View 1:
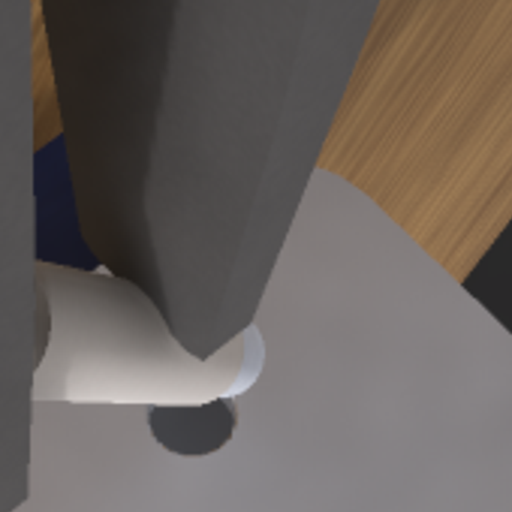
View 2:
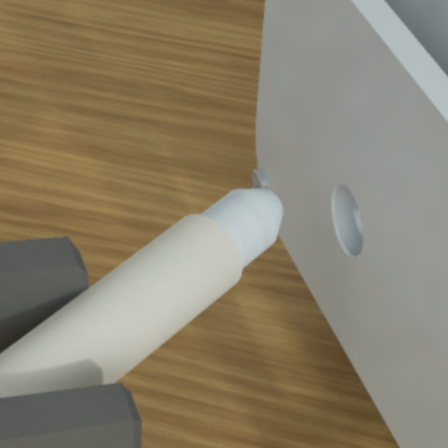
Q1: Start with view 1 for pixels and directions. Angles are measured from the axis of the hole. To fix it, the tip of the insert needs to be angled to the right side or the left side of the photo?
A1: It needs to be angled to the left side.
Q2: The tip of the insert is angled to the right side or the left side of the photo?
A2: It is angled to the right side.
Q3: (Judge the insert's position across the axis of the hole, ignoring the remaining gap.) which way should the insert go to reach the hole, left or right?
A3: left
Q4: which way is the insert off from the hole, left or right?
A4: right
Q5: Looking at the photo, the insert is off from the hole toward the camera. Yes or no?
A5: No
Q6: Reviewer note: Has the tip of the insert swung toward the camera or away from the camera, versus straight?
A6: The tip has swung 25° away from the camera.
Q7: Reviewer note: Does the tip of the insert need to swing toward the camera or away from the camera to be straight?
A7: The tip needs to swing 25° toward the camera.
